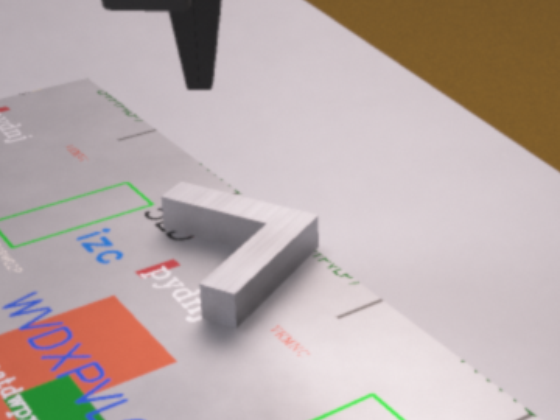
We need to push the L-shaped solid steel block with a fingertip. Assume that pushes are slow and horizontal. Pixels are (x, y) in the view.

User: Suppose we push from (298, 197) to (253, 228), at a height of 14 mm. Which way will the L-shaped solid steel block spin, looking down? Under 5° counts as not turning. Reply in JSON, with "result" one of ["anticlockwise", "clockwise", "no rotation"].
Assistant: {"result": "no rotation"}
